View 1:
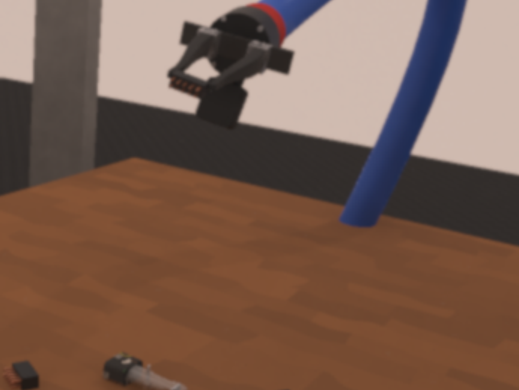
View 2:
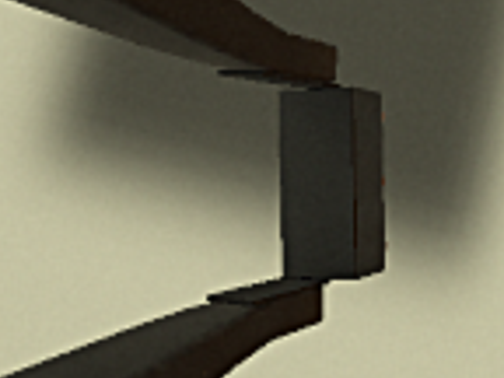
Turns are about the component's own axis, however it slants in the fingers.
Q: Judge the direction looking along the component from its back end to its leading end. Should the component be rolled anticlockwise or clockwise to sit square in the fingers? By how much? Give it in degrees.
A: Clockwise, 5°
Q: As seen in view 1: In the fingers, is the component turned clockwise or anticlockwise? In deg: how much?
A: Clockwise, 5°
